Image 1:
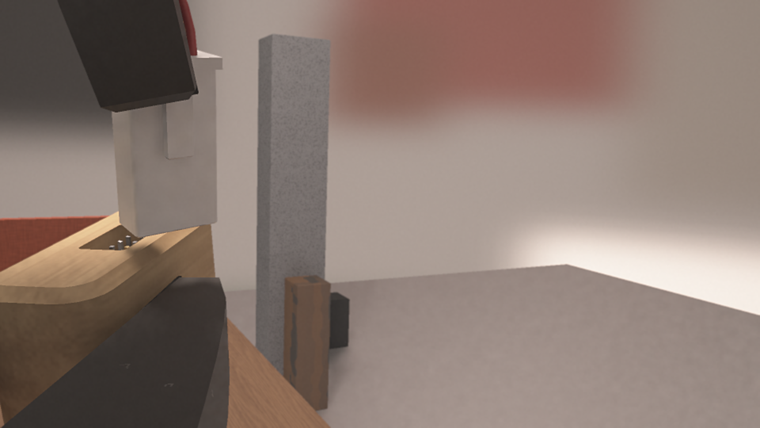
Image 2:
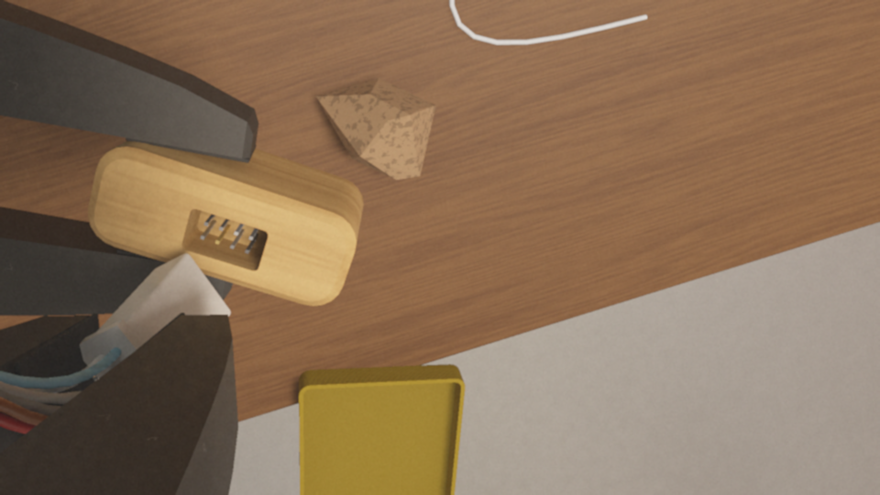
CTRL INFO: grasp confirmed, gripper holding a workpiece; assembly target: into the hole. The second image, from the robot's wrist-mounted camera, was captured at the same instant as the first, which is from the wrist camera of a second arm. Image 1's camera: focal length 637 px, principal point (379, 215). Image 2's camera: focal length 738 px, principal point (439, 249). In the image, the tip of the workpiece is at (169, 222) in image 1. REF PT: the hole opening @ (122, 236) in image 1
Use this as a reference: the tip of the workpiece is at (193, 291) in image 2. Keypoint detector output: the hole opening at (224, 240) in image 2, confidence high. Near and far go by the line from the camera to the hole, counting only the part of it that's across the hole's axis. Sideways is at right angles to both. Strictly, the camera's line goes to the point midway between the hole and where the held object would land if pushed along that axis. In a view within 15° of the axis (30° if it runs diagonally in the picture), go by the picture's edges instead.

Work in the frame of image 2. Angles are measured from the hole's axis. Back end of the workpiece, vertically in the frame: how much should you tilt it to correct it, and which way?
4°, up
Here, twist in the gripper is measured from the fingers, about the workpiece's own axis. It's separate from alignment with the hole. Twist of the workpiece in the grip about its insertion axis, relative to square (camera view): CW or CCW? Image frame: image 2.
CCW
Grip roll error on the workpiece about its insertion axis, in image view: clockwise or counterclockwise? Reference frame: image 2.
counterclockwise
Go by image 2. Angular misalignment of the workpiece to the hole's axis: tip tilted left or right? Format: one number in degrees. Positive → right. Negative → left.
+6
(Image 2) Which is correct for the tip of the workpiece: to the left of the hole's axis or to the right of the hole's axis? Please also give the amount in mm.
left, 6.2 mm
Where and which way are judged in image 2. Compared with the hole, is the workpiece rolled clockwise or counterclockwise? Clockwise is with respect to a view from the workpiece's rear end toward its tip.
clockwise
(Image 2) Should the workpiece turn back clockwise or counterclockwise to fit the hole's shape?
counterclockwise
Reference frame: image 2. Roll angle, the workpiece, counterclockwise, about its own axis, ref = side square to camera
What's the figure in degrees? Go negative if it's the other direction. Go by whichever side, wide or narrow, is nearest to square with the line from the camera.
-22
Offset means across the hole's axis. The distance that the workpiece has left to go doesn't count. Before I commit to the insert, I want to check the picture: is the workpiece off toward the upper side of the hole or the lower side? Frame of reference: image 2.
It's off toward the lower side in the picture.
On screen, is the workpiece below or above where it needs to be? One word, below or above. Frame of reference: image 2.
below
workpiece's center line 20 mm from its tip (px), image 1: (165, 111)
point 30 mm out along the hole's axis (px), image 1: (101, 70)
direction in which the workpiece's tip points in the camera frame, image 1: [-0.08, 0.94, 0.35]
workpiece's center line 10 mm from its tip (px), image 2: (173, 316)
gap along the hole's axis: 3.7 mm
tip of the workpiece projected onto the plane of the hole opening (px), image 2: (198, 284)
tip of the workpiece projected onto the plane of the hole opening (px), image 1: (171, 242)
